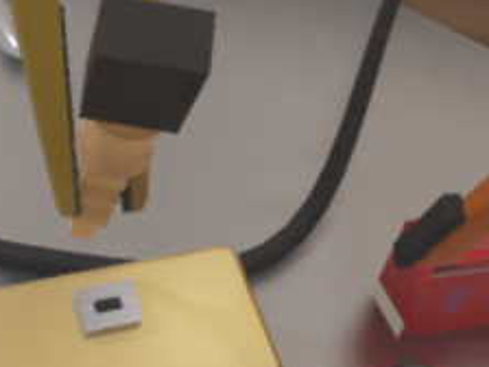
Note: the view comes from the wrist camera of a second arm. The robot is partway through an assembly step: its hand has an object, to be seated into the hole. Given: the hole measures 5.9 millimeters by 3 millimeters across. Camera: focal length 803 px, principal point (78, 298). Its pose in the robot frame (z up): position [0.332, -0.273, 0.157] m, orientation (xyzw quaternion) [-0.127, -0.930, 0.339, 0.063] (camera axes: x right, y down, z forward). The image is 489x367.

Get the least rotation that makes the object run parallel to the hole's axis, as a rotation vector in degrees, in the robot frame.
[13, -2, 1]
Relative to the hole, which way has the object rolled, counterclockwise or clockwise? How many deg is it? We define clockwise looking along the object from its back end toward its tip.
20.8 degrees clockwise
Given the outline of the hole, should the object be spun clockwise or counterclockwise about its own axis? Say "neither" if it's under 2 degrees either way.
Counterclockwise
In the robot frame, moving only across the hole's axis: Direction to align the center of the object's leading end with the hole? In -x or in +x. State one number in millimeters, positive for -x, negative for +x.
3.4
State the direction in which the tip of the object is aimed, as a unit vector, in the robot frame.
[-0.04, -0.45, -0.89]
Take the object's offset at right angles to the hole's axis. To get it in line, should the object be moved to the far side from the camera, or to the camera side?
To the camera side, 9.2 mm.
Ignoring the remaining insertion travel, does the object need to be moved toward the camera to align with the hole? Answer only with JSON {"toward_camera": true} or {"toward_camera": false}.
{"toward_camera": true}
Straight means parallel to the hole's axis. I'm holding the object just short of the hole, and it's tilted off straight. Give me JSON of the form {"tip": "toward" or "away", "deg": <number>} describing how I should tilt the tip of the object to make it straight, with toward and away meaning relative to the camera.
{"tip": "toward", "deg": 12.7}
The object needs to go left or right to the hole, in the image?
Right
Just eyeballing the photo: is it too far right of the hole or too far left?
It's too far left.
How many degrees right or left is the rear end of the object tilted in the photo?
3.9° right.
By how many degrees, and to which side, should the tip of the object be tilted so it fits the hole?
3.9° to the right
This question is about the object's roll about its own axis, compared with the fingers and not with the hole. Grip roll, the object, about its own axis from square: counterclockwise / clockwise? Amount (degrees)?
13.6 degrees clockwise
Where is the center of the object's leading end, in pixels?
(81, 232)
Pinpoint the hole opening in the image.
(108, 304)
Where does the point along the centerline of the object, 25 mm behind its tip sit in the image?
(98, 185)
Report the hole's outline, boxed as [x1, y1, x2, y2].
[92, 295, 124, 314]
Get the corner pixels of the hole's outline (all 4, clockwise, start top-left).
(92, 301), (120, 295), (124, 308), (96, 314)
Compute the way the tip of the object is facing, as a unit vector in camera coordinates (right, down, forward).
[-0.11, 0.23, 0.97]
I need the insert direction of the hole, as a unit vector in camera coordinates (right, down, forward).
[-0.10, 0.45, 0.89]
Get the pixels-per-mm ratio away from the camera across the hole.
4.4
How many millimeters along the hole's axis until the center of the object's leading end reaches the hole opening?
9.5 mm
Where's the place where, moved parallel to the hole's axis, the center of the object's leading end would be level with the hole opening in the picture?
(76, 256)
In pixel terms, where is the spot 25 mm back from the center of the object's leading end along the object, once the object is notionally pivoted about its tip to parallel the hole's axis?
(96, 155)
